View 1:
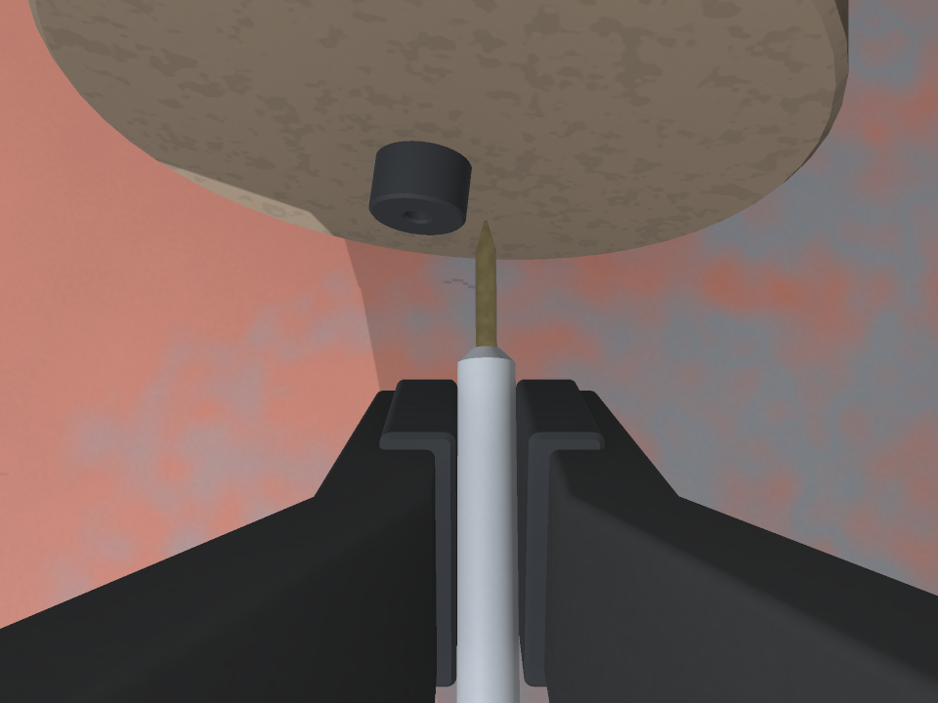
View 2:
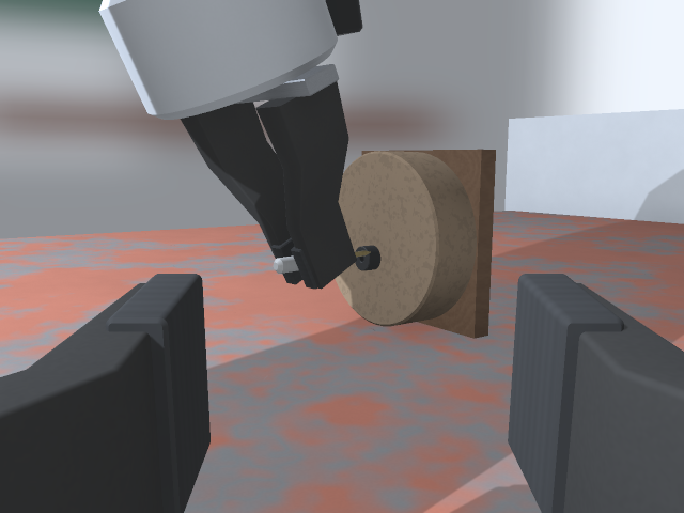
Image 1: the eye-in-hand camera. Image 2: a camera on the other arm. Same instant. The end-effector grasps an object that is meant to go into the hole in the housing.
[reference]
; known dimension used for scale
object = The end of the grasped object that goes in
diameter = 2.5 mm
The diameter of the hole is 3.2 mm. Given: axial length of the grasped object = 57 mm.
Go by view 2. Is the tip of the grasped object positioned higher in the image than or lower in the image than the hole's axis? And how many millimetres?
2.7 mm higher
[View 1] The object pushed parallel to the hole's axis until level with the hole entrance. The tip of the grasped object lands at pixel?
[486, 210]
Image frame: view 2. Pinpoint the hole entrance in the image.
[361, 258]
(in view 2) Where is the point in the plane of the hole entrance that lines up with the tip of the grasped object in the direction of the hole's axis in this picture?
[372, 252]
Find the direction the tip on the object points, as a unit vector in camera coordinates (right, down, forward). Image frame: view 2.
[0.74, -0.11, 0.67]
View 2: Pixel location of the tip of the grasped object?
[370, 252]
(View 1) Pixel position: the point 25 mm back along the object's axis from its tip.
[486, 428]
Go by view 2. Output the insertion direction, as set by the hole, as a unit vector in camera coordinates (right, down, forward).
[0.81, -0.08, 0.59]
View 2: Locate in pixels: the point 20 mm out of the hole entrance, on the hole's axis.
[328, 262]
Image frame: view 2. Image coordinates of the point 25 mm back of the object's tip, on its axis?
[331, 258]
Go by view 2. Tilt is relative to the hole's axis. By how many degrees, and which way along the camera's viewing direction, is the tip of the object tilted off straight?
6° away from the camera
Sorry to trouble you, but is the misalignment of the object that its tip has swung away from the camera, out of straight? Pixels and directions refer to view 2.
Yes
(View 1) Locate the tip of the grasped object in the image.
[485, 220]
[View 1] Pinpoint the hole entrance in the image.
[417, 217]
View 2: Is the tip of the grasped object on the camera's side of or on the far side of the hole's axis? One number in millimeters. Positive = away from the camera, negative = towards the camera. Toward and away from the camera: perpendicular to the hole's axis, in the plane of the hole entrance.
-9.3
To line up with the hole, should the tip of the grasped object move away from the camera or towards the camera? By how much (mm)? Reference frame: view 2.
9.3 mm away
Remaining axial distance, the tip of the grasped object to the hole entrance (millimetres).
1.3 mm
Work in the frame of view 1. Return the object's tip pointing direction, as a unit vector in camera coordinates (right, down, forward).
[0.00, -0.98, 0.20]
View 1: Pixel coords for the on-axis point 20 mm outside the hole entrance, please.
[397, 372]
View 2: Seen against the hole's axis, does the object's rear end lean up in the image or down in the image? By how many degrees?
2° down
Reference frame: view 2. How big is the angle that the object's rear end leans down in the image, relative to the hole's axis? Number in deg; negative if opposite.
+2
